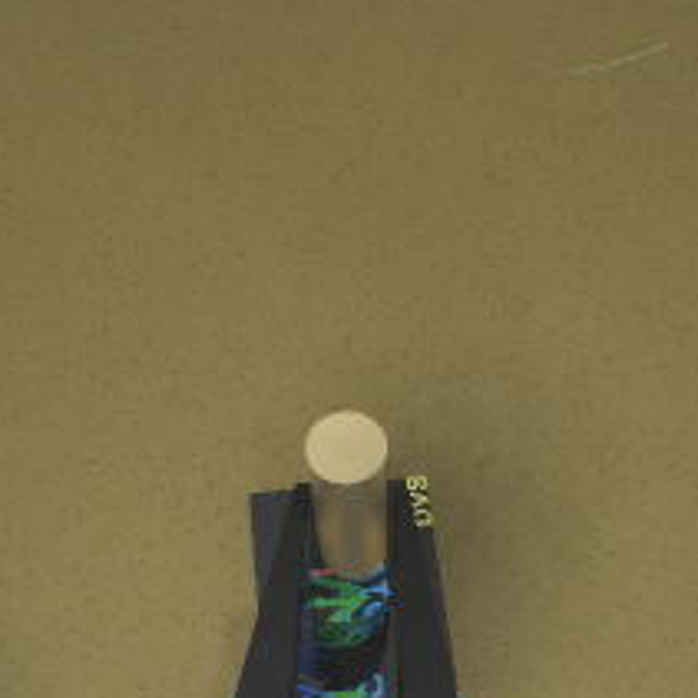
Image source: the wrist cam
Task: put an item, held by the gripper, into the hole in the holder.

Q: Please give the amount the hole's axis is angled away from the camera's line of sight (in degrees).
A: 23
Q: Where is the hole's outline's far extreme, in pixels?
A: (335, 536)
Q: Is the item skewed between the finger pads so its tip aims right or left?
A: right
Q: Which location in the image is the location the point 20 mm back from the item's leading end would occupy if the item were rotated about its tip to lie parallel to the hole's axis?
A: (355, 495)
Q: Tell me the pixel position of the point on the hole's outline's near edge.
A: (334, 598)
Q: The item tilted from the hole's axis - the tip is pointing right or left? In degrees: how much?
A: 3° right
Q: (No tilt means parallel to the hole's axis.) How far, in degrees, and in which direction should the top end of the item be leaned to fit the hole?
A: 3° to the right
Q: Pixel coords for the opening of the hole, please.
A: (335, 566)
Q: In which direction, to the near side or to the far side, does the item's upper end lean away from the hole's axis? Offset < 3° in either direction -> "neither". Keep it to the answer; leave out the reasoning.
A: neither
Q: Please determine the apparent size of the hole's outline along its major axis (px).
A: 67
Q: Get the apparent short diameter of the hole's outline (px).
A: 61
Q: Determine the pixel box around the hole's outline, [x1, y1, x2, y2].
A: [302, 536, 368, 598]
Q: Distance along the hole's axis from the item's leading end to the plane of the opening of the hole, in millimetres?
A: 9.3 mm
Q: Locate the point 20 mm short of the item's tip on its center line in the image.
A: (349, 495)
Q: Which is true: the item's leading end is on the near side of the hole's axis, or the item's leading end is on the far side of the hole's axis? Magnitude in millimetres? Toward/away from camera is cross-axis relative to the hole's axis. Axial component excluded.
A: 0.3 mm to the near side
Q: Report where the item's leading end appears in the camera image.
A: (354, 547)
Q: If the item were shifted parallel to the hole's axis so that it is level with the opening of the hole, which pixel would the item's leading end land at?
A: (353, 569)
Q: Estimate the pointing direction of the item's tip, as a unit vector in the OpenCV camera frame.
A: [0.05, 0.40, 0.91]
